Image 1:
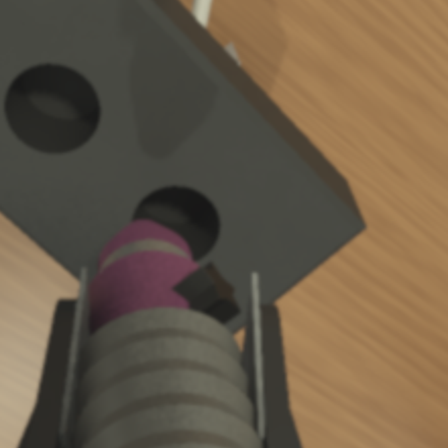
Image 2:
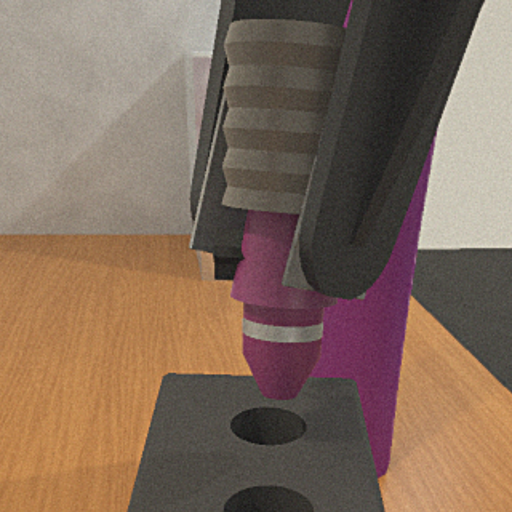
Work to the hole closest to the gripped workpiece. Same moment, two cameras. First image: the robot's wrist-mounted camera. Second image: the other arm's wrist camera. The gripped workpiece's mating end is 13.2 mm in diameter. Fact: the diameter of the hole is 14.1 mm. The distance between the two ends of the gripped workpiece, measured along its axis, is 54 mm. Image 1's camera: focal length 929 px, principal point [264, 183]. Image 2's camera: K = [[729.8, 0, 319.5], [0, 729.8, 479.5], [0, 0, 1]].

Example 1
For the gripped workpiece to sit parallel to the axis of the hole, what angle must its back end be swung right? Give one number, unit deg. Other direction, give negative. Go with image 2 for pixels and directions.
-1
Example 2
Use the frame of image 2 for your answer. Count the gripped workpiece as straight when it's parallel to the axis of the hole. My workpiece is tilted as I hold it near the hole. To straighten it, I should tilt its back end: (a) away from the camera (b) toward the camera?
b
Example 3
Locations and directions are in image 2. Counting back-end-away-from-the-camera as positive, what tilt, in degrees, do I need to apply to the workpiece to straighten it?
-10 degrees
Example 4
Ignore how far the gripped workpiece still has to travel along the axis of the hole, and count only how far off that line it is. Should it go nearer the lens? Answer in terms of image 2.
No
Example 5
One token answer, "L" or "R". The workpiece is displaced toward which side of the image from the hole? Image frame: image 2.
R
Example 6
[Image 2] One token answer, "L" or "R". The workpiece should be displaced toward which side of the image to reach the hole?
L
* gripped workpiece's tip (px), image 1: [142, 236]
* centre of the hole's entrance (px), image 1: [176, 226]
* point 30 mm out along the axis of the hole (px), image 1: [174, 326]
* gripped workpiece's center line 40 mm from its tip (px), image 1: [165, 436]
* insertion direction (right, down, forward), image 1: [-0.08, -0.38, 0.92]
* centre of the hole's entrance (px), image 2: [268, 425]
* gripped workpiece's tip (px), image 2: [279, 394]
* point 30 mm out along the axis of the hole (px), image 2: [272, 264]
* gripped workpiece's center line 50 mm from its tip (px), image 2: [296, 61]
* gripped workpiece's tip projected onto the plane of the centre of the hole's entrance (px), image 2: [277, 440]
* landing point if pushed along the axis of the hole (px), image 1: [144, 210]
